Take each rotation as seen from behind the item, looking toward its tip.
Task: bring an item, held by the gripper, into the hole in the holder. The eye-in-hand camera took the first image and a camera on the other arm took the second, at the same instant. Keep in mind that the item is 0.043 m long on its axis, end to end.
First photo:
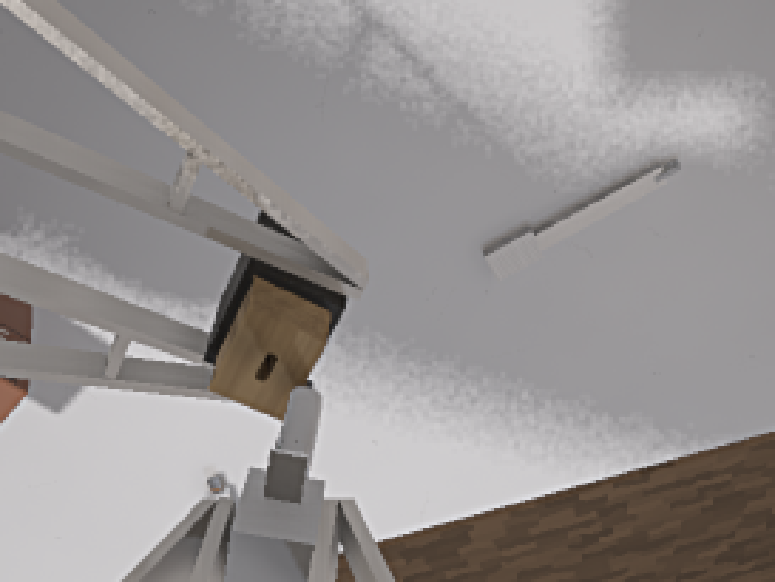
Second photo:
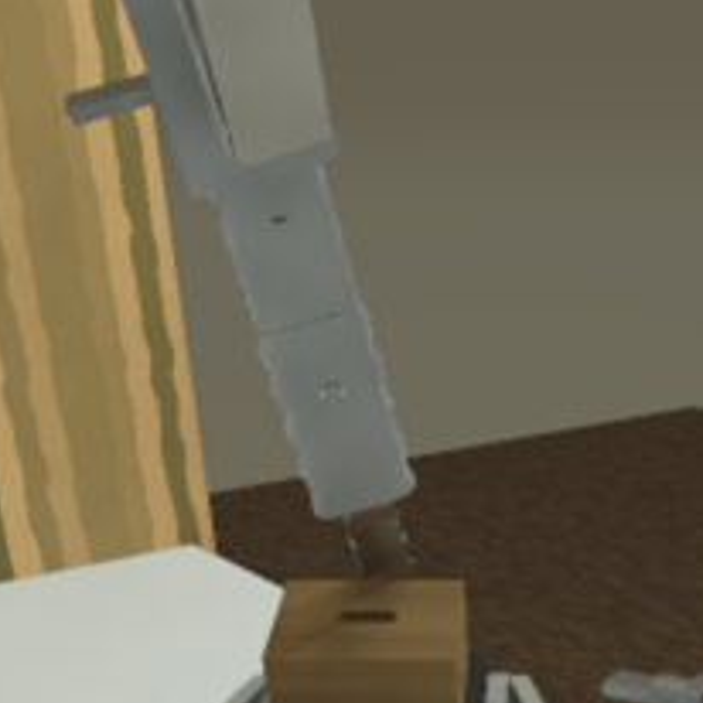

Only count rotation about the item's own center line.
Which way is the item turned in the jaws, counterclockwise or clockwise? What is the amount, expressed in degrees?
11.4 degrees clockwise
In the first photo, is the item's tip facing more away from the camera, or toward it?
away
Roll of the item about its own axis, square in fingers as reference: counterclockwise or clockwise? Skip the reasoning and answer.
clockwise
